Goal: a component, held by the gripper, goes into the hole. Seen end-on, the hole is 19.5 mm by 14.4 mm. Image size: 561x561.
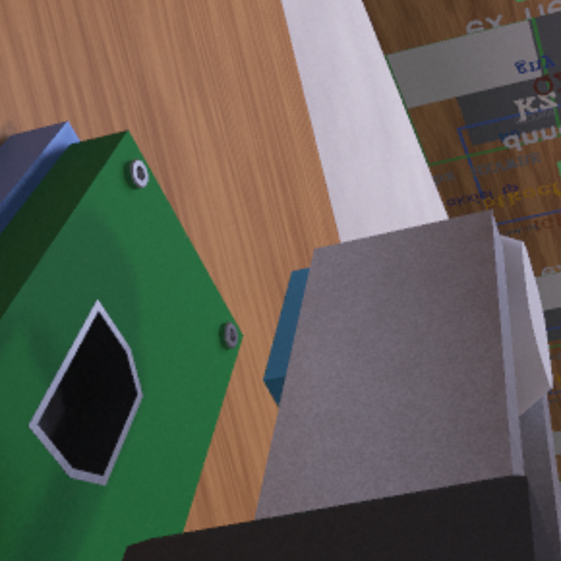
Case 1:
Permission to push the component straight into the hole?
Yes. It's lined up and straight, so guide it straight in.
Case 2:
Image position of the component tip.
(296, 359)
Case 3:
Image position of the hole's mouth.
(96, 399)
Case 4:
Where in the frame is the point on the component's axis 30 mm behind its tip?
(522, 315)
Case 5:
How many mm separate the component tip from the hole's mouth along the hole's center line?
28.9 mm
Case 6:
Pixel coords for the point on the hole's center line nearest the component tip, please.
(297, 359)
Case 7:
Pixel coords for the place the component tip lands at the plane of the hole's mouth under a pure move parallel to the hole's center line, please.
(96, 399)
